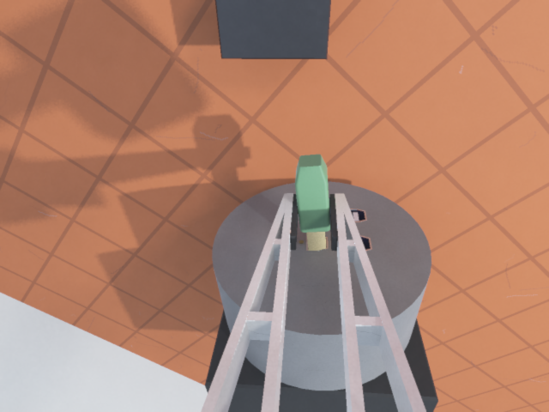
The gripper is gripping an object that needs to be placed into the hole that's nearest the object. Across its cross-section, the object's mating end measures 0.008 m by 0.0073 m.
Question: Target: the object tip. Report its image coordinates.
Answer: (317, 244)
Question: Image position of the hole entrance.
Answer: (317, 242)
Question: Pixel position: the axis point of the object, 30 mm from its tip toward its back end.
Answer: (312, 184)
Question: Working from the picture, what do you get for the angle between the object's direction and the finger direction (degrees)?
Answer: 93°
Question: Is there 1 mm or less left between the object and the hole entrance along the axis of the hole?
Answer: yes
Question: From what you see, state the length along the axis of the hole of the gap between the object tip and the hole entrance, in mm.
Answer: 0.6 mm
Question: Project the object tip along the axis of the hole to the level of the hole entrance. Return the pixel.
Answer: (317, 245)
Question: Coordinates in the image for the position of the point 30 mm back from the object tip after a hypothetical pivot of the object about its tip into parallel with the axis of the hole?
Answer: (318, 186)
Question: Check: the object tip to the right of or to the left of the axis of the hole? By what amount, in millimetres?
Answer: right, 0.1 mm
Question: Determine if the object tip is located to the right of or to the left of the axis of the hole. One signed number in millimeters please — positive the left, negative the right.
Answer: -0.1
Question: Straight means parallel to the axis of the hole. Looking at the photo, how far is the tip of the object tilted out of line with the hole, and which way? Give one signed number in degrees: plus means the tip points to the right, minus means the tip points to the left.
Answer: 4°
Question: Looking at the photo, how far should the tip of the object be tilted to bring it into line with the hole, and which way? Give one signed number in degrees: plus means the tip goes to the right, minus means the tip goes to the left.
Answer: -4°
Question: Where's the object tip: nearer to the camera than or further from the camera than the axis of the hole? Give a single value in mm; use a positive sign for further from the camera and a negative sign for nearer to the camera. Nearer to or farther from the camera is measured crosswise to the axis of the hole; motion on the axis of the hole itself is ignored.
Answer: -1.8
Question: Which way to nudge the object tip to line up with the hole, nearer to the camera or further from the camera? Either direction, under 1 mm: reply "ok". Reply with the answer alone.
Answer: further
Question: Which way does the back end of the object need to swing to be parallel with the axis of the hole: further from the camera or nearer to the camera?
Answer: nearer
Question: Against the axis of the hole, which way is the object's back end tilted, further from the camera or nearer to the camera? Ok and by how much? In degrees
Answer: further, 3°
